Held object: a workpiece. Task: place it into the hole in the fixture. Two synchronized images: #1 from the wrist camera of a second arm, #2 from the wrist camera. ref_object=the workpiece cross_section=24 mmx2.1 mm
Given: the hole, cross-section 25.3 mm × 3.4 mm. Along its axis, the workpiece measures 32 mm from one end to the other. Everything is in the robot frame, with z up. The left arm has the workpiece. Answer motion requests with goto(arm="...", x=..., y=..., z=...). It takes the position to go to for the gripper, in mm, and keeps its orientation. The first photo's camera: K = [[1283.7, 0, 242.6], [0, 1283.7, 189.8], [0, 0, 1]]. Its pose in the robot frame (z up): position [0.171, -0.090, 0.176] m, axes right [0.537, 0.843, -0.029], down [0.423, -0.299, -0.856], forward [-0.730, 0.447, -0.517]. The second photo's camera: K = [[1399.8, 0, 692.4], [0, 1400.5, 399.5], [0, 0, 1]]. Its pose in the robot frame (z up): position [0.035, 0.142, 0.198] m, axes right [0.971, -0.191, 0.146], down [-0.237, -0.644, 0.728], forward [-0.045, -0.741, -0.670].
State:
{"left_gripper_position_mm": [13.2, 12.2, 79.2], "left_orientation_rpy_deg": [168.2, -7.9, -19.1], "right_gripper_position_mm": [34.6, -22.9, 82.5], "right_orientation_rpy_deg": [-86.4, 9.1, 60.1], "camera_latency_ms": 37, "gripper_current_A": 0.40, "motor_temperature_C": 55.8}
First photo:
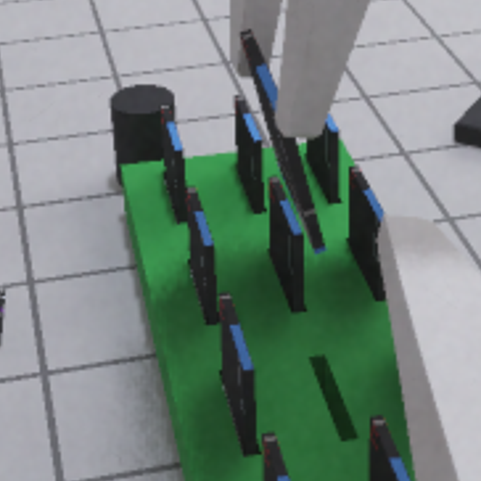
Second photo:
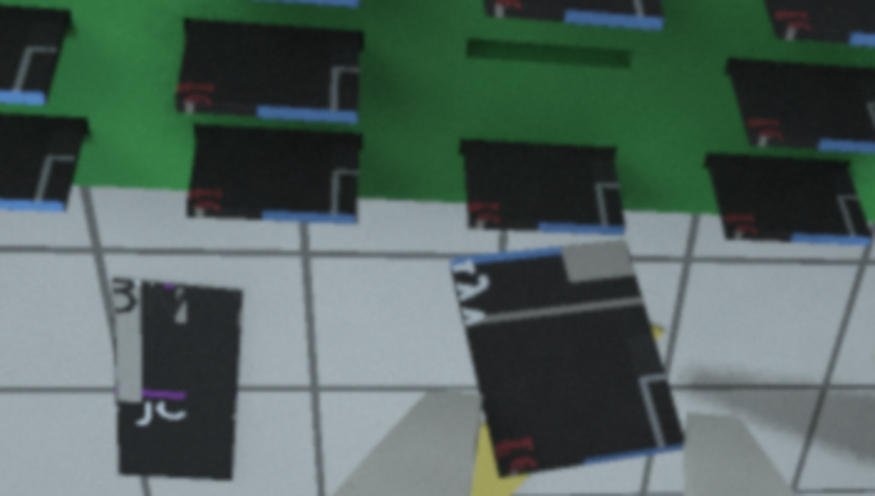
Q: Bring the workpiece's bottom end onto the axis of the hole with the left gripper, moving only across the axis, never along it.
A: goto(arm="left", x=18.9, y=15.1, z=79.2)
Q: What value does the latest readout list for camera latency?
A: 37 ms
